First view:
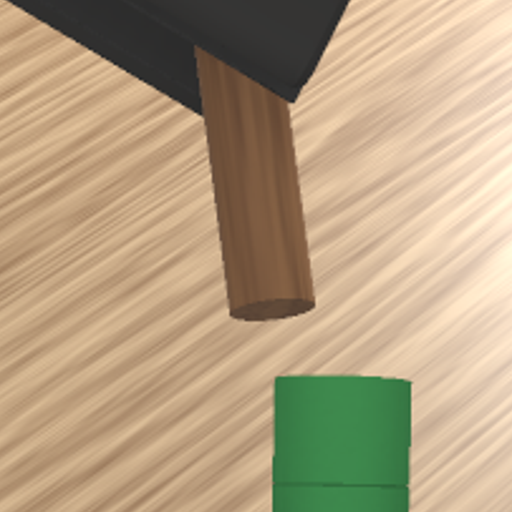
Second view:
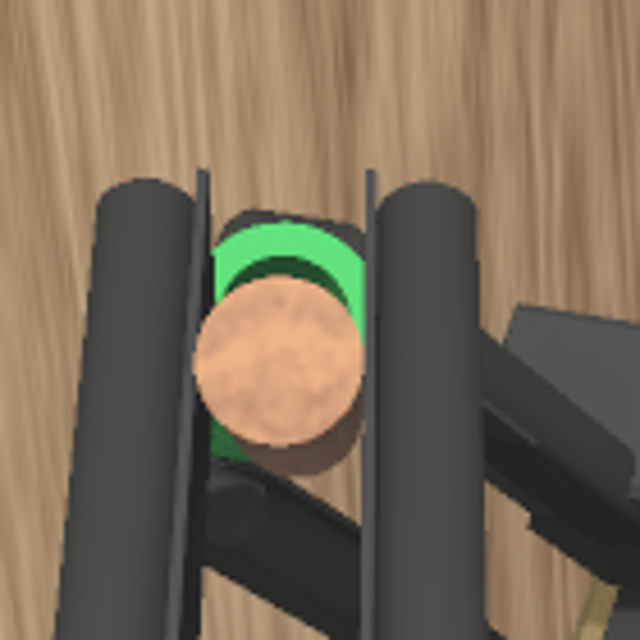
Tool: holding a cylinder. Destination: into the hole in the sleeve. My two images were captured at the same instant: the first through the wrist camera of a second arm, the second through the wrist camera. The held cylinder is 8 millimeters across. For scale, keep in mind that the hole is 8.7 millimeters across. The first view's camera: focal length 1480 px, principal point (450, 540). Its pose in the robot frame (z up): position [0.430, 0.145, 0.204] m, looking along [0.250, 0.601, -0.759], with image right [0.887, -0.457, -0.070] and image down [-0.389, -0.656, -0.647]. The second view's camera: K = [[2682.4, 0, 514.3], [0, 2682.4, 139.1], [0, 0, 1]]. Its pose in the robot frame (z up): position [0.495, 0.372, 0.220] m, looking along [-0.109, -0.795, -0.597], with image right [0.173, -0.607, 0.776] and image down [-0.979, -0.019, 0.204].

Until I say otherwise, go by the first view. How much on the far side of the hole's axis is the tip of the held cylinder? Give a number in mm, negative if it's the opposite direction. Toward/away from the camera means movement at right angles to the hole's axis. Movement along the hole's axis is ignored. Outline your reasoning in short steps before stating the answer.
The first view: tip at (272, 310), hole at (343, 380)
The second view: tip at (297, 412), hole at (285, 320)
Let g be the gap along the axis, d the offset away from the first view's camera, and s the offset to the right in the first view
s ≈ -6.7 mm
In the first view it looks 6.4 mm out along the axis: 1.0 g - 0.07 d = 6.4
In the second view it looks 3.7 mm across the axis (right is positive): -0.97 d - 0.24 s = 3.7
Solving: g = 6.2 mm, d = -2.2 mm
=> -2.2
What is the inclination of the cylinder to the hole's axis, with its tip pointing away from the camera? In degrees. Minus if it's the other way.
-7
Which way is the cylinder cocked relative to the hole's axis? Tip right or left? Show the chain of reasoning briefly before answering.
Tip at (272, 310)
20 mm back along its center line: (245, 102)
If it were straight, that would be at (276, 93)
The difference has a component of 32.0 px left
At about 10.84 px/mm, that's 32.0 / 10.84 = 3.0 mm
Its back end leans asin(3.0 / 20) = 9° that way, so its tip points right
=> Right
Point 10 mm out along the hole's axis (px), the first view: (345, 275)
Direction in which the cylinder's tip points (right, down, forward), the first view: [0.14, 0.99, -0.07]
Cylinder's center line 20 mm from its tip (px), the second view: (288, 388)
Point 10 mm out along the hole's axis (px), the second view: (306, 287)
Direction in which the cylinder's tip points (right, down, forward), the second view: [-0.06, 0.17, 0.98]
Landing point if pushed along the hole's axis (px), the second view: (284, 429)
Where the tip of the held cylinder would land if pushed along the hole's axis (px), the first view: (271, 376)
